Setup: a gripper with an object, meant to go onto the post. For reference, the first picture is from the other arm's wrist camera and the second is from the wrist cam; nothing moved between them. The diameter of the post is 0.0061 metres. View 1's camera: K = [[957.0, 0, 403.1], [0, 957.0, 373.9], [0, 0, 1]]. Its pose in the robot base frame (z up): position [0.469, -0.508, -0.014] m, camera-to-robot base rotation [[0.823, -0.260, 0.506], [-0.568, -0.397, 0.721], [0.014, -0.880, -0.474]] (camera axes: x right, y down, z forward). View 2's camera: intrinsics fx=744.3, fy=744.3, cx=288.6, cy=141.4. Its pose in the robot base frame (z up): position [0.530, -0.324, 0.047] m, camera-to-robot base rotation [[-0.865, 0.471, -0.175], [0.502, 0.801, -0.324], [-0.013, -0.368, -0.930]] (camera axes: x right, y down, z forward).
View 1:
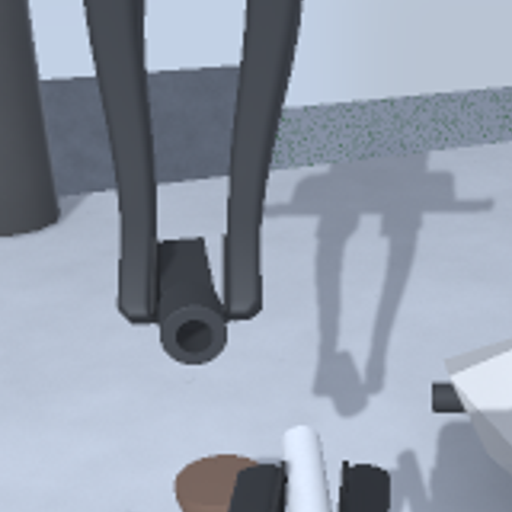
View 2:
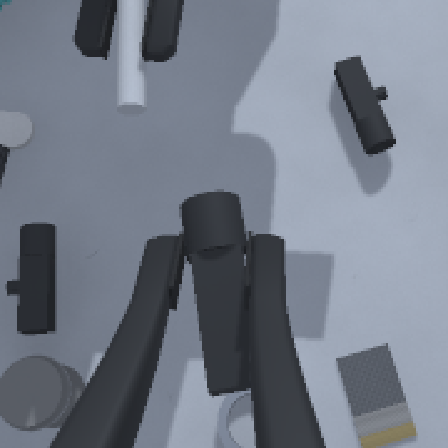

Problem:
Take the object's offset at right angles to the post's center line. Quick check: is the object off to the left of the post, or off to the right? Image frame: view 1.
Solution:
It's off to the left.
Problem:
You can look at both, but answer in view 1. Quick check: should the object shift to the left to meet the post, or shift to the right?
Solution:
It should shift to the right.
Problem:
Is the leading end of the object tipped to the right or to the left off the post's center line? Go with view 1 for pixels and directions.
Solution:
Right
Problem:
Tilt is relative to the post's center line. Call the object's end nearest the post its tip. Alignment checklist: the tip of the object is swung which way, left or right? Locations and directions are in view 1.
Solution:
right
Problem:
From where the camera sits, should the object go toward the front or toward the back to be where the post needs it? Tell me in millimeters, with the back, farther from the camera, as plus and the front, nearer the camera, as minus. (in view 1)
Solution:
+6.6 mm
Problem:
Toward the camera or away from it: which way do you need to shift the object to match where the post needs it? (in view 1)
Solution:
Away
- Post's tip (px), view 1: (301, 442)
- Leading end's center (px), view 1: (194, 336)
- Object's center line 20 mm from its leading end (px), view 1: (186, 288)
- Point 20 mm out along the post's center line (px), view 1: (292, 378)
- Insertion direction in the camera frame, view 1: [0.16, 0.49, -0.85]
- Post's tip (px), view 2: (131, 109)
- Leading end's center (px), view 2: (209, 201)
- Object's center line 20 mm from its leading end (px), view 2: (225, 307)
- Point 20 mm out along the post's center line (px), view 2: (131, 200)
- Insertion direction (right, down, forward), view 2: [-0.09, -0.92, 0.39]
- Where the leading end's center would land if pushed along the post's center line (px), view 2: (204, 87)
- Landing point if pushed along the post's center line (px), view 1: (190, 411)
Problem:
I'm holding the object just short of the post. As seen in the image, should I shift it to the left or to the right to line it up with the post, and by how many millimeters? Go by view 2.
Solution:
To the left, 14.8 mm
